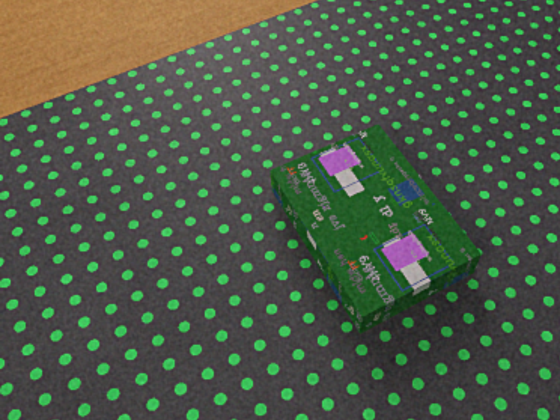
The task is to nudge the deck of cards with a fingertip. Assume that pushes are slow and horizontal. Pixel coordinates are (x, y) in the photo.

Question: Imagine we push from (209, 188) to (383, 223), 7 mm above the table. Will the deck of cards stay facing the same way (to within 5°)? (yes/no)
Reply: no
